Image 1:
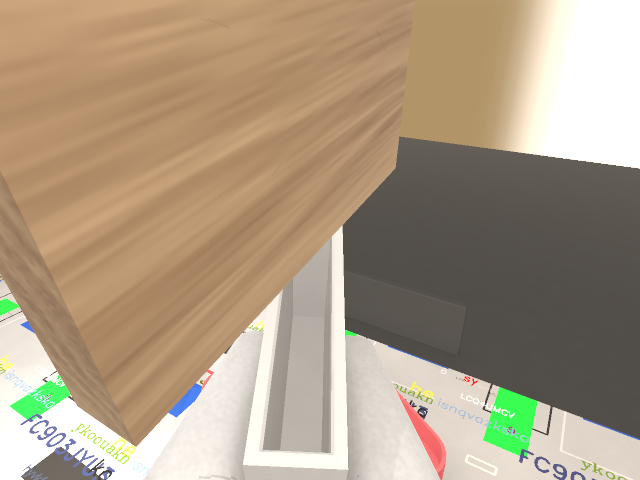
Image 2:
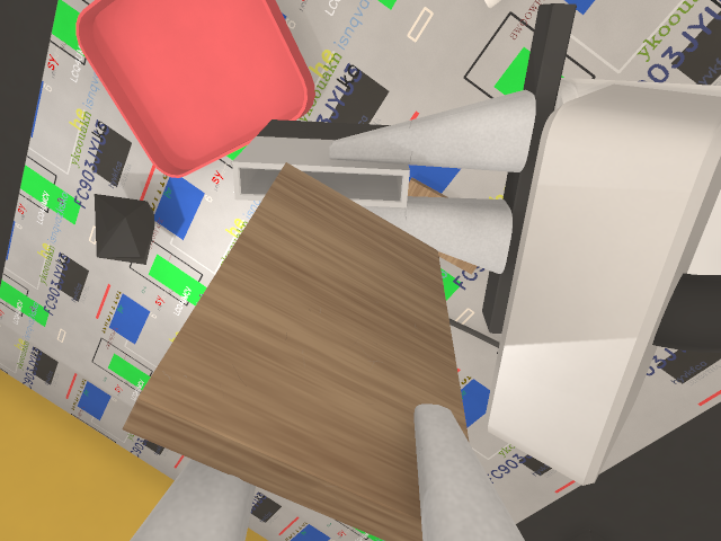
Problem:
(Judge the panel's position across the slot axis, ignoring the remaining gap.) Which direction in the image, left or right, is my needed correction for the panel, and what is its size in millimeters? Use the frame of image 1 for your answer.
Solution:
Right, 2.6 mm
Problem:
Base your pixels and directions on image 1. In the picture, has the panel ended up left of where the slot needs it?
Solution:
Yes
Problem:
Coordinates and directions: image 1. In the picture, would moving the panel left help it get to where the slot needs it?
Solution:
No
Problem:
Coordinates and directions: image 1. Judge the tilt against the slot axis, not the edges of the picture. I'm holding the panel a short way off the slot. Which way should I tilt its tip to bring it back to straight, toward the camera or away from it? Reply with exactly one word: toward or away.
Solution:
away
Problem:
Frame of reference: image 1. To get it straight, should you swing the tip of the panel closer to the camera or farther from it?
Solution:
farther
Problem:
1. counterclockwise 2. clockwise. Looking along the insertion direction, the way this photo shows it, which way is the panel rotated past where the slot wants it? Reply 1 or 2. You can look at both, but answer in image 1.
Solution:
2
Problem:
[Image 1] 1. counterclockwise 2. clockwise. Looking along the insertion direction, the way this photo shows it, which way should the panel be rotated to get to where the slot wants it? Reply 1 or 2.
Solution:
1
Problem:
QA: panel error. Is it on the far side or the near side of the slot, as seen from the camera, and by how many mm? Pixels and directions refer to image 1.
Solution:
Near side, 11.7 mm
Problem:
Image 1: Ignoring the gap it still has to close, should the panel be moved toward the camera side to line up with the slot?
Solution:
No
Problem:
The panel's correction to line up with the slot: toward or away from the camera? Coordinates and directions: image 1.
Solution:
Away
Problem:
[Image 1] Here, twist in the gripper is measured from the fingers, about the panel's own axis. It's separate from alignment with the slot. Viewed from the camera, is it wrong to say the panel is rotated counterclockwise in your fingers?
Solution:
Yes
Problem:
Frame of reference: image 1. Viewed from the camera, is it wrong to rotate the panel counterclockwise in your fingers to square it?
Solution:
No
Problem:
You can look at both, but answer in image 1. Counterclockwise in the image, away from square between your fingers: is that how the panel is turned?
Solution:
No
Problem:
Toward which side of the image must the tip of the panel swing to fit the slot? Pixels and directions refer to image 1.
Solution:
Left
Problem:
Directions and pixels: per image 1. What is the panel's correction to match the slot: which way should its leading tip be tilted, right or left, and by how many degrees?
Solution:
Left, 2 degrees
